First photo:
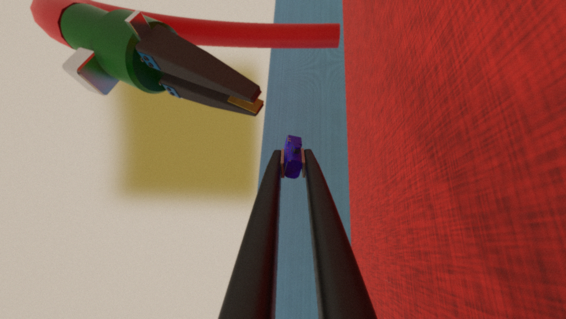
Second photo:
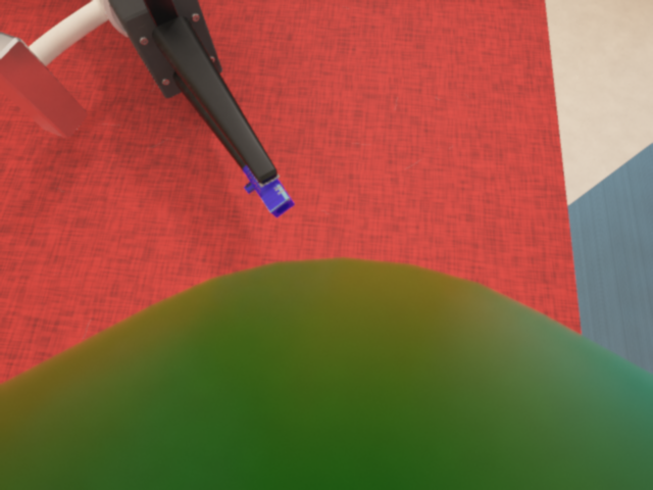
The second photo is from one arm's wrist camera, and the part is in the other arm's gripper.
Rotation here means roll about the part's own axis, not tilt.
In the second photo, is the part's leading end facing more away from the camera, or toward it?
toward
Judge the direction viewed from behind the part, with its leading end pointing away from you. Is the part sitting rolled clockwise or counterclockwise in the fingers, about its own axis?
clockwise
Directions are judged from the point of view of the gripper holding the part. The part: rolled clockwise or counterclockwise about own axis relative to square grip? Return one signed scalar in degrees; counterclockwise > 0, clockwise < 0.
-14.6
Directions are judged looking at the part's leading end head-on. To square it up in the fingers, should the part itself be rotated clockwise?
yes
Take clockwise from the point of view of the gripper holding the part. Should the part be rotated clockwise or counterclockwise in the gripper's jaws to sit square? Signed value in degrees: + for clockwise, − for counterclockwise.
-14.6
